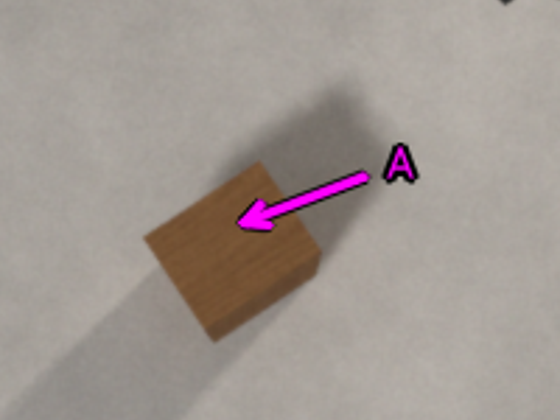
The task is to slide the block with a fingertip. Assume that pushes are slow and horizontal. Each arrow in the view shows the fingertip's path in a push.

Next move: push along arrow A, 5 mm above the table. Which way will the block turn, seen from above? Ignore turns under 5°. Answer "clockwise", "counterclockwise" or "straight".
counterclockwise
